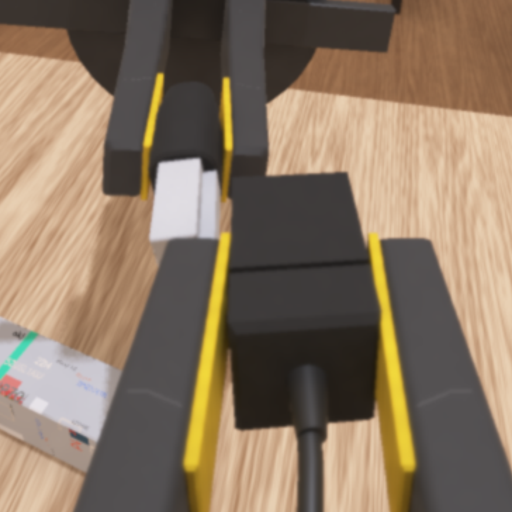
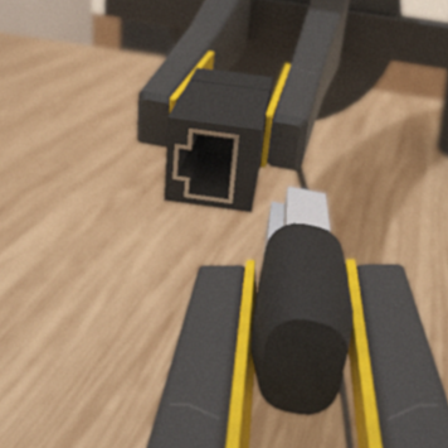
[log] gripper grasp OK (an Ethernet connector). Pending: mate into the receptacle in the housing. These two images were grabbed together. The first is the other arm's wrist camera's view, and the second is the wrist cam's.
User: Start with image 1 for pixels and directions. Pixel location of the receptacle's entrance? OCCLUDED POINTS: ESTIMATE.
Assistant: (290, 221)
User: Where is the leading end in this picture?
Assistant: (179, 263)
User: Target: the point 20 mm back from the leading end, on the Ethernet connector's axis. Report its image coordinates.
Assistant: (187, 161)
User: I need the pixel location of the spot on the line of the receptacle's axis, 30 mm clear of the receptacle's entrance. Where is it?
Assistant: (279, 109)
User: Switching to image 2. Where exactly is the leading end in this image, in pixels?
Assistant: (299, 220)
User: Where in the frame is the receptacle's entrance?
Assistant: (211, 166)
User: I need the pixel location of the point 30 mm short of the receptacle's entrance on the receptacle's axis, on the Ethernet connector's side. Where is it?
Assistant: (165, 299)
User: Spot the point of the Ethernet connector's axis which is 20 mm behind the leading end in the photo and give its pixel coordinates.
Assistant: (301, 289)
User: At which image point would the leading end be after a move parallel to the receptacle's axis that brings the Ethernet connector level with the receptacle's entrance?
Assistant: (300, 216)
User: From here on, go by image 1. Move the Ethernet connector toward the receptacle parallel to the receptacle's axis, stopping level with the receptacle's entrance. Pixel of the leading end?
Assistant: (178, 268)
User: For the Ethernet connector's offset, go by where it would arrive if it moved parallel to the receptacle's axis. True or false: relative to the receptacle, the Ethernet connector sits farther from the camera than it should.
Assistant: True
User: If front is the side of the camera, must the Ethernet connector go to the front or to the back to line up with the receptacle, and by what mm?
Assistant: To the front, 8 mm.
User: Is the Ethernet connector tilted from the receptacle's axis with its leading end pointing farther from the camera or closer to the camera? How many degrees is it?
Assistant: 10° farther
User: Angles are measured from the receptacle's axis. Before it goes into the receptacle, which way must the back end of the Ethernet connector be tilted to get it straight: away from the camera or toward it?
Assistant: The back end must be tilted 10° away from the camera.
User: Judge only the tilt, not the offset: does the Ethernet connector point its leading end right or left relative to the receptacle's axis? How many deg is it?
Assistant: 1° right
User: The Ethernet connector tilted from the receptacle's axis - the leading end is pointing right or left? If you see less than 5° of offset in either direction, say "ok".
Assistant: ok
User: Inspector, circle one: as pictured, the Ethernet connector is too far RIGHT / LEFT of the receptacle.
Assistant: Left
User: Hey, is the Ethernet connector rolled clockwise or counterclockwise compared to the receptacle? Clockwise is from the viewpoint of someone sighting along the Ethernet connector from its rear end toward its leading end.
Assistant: Clockwise
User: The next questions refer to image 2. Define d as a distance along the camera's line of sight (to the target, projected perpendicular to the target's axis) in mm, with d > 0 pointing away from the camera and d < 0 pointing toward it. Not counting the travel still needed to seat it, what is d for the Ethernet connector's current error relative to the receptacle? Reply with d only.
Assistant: 7
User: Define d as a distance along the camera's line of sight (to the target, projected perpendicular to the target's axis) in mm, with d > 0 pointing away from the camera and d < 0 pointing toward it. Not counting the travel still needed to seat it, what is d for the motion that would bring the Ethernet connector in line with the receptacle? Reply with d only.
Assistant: -7
